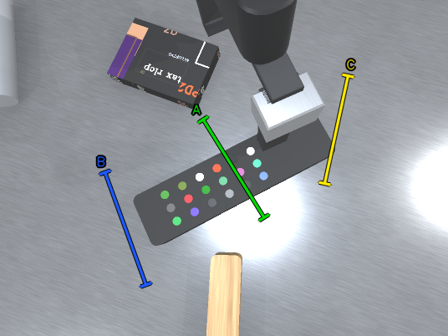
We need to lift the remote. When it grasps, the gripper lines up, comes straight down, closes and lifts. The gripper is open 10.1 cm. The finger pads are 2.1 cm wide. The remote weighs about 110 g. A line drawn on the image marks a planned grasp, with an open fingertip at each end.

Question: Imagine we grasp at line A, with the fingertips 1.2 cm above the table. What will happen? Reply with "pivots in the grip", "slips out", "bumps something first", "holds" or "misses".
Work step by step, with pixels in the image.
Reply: Open fingertips: (203, 119) and (264, 217)
Way in: clear.
The fingers overlap it by 0.6 cm from their tips.
Width at the pads: 4.5 cm
Once gripped, the pads press on it head-on.
Weight: about 110 g
Center of mass: (236, 175), 0.2 cm horizontally from the middle of where it's gripped
The pads can hold that.
Answer: holds
